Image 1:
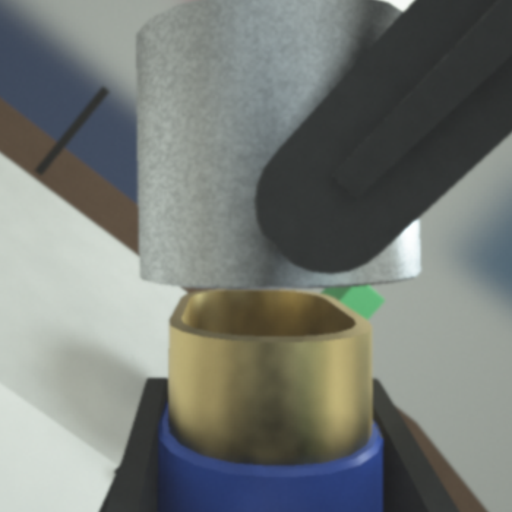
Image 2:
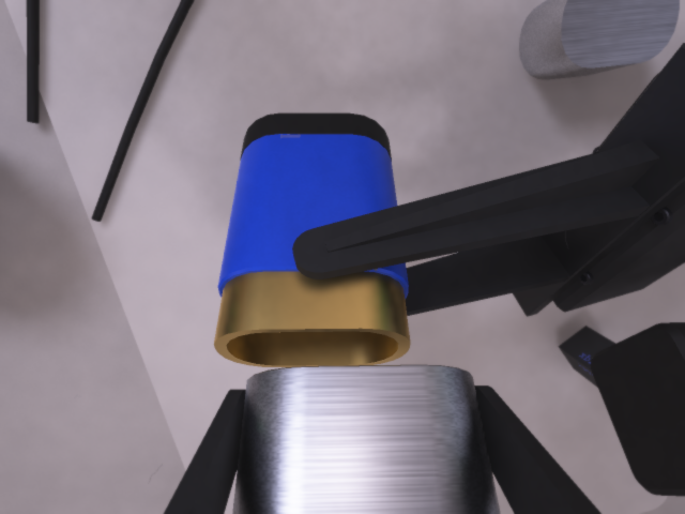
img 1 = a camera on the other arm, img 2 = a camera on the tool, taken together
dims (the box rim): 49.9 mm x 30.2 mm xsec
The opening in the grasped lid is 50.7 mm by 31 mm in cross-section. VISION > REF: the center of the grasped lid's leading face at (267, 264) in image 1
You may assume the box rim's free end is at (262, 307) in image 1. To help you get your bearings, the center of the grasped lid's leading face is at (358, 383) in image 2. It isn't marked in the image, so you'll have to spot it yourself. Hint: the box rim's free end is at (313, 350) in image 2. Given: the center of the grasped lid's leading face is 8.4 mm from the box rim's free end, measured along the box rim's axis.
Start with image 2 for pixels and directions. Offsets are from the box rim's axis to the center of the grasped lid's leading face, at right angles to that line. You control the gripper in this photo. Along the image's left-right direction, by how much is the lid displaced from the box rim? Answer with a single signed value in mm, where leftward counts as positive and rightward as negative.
-11.4 mm
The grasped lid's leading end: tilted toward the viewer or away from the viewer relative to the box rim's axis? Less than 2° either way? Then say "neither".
neither
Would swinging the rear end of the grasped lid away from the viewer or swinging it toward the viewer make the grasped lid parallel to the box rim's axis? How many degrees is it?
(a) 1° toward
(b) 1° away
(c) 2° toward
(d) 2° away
c
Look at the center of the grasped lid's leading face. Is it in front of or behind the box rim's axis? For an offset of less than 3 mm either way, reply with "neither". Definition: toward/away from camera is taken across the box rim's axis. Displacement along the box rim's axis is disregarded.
neither
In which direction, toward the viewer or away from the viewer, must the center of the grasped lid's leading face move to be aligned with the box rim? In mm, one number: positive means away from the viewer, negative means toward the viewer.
-0.5
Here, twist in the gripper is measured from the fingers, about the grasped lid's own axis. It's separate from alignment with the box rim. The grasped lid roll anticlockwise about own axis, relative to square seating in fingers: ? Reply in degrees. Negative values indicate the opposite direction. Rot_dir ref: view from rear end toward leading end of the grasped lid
0
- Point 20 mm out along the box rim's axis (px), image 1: (263, 192)
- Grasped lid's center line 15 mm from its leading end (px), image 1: (265, 166)
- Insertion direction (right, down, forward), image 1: [-0.01, 1.00, -0.02]
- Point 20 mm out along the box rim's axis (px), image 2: (312, 435)
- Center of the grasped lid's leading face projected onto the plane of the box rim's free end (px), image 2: (357, 350)
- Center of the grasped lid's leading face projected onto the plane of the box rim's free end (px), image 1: (267, 320)
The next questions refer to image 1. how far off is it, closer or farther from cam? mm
closer, 11.4 mm
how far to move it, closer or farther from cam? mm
farther, 11.4 mm
